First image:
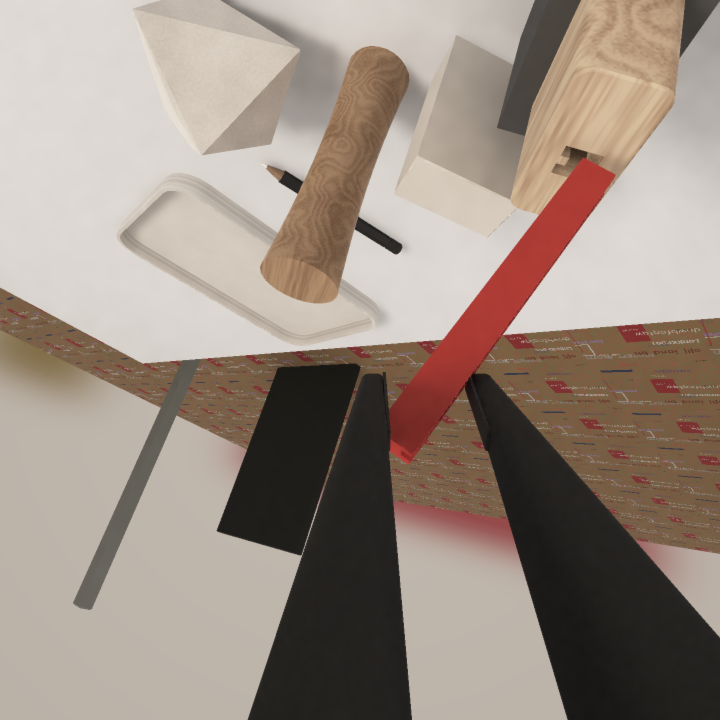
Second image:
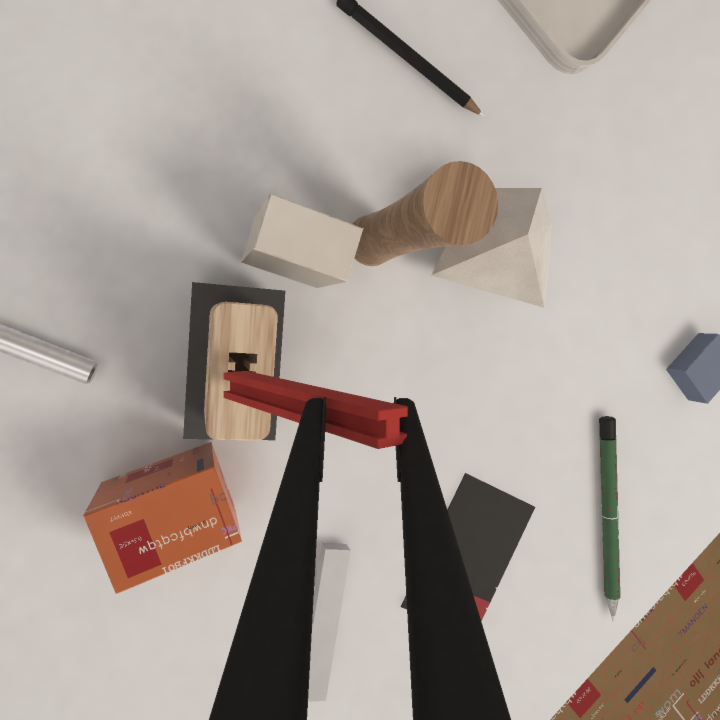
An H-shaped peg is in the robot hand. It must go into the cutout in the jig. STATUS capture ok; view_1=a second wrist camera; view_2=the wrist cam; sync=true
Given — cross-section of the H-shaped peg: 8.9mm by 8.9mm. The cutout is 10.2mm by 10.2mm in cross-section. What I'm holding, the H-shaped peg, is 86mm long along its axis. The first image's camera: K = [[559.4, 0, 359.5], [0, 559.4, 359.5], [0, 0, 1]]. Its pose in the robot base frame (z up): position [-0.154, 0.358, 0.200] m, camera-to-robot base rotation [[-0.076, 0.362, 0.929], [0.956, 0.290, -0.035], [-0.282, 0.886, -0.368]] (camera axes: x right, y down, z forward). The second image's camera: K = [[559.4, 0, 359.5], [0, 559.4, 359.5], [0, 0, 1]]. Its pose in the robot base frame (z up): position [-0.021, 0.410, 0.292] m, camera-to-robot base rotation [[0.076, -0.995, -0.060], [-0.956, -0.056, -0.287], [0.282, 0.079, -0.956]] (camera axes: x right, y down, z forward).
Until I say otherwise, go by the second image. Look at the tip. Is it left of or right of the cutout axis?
Left
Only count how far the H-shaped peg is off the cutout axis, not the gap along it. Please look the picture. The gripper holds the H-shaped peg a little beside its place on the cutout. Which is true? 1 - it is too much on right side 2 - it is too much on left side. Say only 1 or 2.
2
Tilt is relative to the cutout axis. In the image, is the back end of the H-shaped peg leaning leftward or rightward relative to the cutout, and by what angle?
Rightward, 21°
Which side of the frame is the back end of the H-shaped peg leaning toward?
Right
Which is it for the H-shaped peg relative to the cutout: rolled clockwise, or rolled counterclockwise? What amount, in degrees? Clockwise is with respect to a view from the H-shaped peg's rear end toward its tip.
4 deg counterclockwise
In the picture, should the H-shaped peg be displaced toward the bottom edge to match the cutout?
No
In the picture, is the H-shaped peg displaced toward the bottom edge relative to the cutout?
Yes
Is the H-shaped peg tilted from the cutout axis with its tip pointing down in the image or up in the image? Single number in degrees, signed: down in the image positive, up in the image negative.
-1
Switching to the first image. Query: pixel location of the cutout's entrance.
[576, 164]
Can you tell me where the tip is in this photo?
[592, 178]
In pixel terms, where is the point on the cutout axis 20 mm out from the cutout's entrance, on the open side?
[565, 224]
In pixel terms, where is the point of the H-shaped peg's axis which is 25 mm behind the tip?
[543, 244]
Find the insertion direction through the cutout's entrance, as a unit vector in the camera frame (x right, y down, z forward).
[0.28, -0.89, 0.37]
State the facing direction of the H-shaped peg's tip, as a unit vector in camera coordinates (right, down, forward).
[0.60, -0.73, 0.32]
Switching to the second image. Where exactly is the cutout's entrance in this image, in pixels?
[242, 366]
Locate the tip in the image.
[235, 384]
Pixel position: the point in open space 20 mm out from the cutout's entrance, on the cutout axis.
[247, 372]
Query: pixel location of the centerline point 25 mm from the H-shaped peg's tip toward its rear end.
[268, 393]
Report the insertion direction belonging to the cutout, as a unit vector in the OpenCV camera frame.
[-0.28, -0.08, 0.96]
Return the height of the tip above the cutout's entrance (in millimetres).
8
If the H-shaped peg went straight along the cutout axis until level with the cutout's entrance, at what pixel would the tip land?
[233, 381]
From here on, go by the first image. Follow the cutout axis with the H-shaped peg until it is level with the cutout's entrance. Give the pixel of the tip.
[597, 153]
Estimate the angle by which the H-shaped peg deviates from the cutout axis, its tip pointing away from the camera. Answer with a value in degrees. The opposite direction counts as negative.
6
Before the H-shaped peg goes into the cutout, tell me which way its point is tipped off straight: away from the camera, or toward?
Away
